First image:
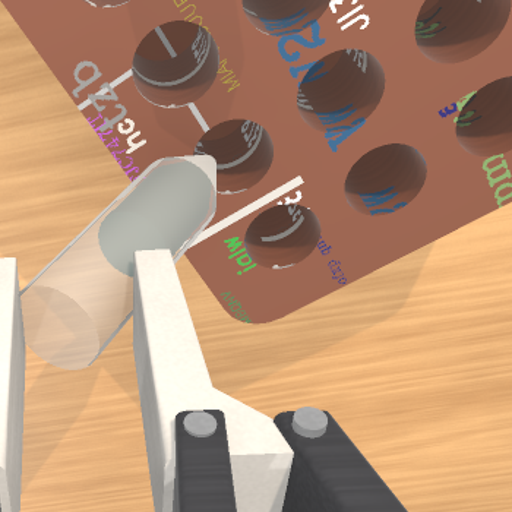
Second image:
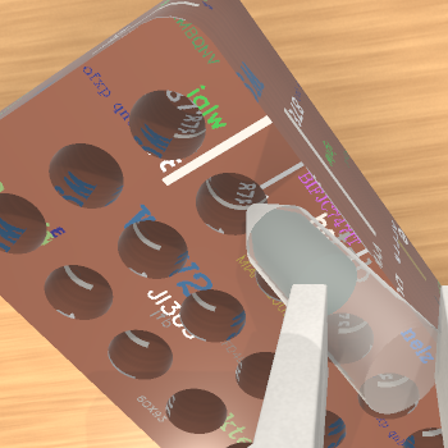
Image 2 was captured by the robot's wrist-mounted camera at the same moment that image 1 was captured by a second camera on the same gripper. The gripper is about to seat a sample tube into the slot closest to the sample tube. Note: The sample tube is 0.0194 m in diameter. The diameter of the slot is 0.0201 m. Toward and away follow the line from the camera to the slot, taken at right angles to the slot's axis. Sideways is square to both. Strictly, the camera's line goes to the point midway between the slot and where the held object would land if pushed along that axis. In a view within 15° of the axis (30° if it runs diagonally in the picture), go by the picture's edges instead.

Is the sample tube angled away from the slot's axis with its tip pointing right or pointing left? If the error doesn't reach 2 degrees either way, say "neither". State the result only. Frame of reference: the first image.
right
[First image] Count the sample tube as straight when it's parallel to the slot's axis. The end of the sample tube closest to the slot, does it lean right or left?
It leans right.
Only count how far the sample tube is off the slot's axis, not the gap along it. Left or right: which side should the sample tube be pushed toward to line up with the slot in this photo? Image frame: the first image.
right
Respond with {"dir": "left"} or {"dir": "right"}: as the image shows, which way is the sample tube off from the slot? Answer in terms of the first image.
{"dir": "left"}
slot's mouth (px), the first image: (232, 157)
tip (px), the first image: (207, 163)
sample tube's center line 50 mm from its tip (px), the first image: (111, 267)
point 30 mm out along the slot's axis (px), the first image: (256, 217)
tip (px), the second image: (254, 211)
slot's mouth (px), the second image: (231, 204)
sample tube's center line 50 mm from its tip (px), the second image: (346, 307)
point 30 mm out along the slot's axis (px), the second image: (211, 267)
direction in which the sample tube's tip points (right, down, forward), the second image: [-0.52, -0.34, 0.78]
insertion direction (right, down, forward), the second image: [-0.01, -0.42, 0.91]
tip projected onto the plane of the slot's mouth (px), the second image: (256, 205)
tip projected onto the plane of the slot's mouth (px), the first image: (205, 158)
